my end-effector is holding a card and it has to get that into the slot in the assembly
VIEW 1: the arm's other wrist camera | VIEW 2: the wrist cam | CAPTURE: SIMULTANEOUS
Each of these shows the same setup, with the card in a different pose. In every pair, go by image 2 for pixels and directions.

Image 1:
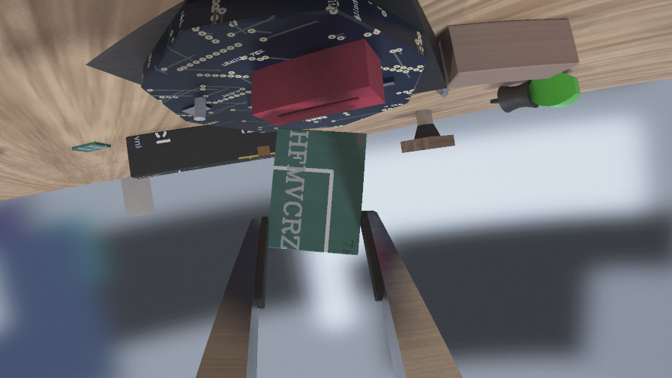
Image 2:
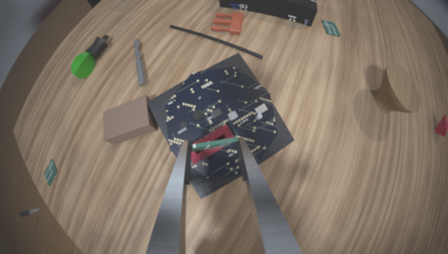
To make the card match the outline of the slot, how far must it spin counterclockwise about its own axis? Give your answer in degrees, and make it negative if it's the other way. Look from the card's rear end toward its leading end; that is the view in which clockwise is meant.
21
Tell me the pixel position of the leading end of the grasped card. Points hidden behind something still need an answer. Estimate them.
[208, 147]
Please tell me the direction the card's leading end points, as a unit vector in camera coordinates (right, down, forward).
[-0.19, 0.19, 0.96]

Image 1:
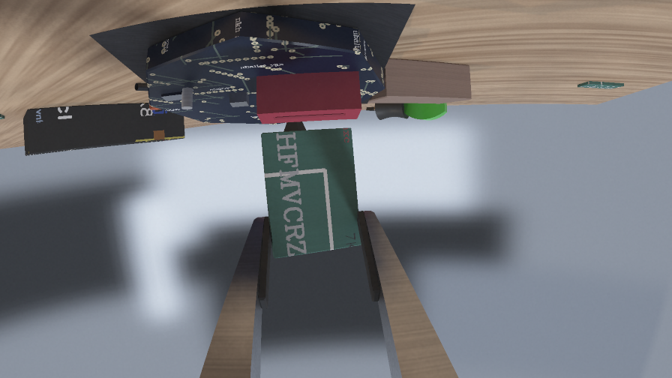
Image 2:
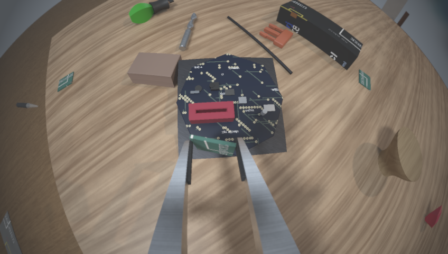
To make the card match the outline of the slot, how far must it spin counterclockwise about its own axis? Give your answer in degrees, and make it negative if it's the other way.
15
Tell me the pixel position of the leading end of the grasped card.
[215, 151]
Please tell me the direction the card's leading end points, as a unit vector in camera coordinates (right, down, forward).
[-0.01, 0.30, 0.95]

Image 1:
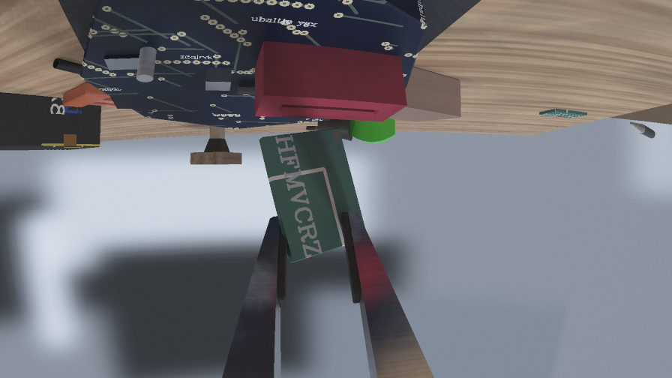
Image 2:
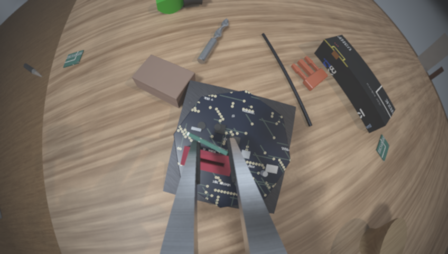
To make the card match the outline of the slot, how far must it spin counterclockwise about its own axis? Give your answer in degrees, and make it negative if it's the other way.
13
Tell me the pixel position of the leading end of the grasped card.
[217, 147]
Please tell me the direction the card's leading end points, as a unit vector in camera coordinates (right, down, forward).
[0.14, 0.18, 0.97]

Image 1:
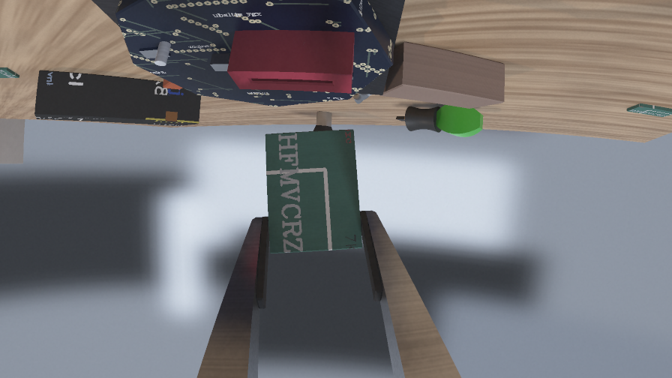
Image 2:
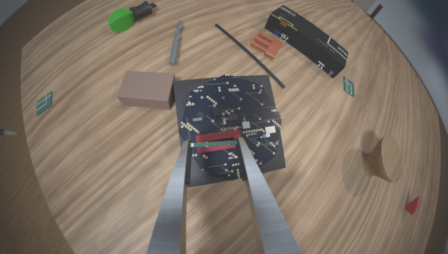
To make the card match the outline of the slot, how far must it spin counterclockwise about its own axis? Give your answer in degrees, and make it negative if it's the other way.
5
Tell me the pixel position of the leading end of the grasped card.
[213, 145]
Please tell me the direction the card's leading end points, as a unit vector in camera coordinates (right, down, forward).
[-0.06, 0.12, 0.99]

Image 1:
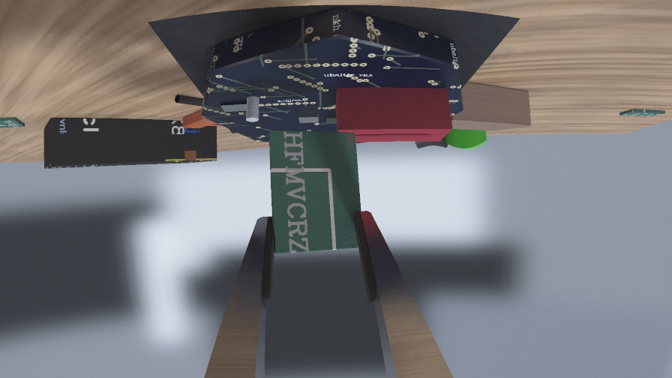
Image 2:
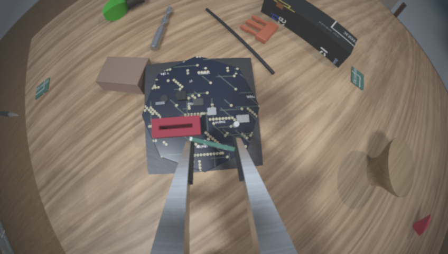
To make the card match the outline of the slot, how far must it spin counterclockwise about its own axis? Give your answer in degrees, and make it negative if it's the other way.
18
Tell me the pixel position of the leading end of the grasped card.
[212, 145]
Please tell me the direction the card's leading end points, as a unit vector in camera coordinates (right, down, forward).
[-0.06, 0.12, 0.99]
